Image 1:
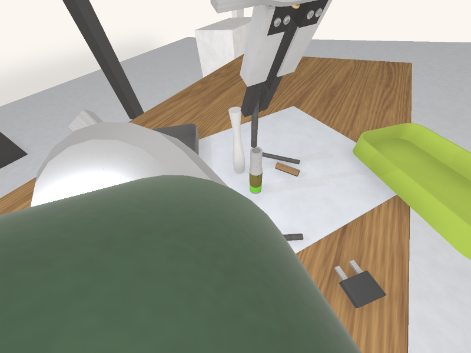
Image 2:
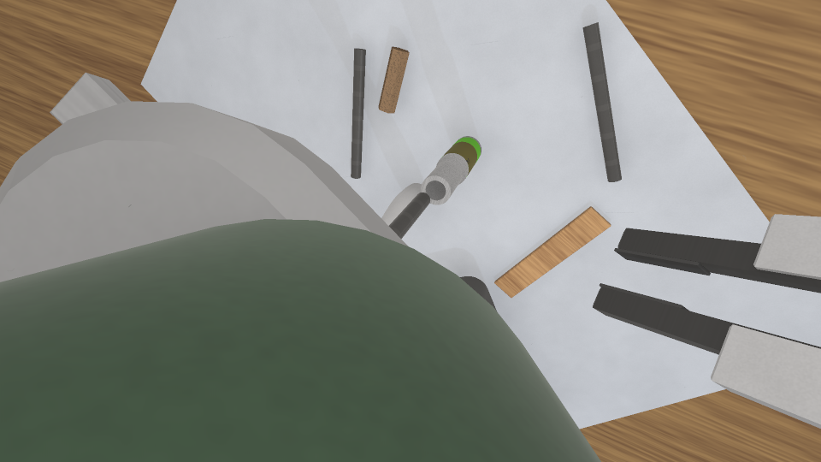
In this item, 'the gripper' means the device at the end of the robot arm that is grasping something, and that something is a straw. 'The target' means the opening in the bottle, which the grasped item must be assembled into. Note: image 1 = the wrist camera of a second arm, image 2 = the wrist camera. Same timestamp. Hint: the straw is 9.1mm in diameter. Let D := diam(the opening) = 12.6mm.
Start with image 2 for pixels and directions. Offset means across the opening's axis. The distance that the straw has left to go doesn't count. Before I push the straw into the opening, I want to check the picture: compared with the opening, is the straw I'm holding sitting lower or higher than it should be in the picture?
lower
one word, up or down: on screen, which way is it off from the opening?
down
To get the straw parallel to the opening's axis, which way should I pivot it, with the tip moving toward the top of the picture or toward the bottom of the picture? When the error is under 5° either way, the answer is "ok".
ok
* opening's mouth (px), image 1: x=256, y=150
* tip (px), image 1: x=253, y=145
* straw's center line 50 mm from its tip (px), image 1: x=254, y=115
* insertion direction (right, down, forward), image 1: [0.10, 0.66, 0.75]
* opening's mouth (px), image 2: x=435, y=190
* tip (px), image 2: x=423, y=199
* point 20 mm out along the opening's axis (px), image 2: x=425, y=203
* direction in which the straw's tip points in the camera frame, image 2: [0.32, -0.41, 0.85]
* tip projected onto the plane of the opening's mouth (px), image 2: x=424, y=197
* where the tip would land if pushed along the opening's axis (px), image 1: x=253, y=147
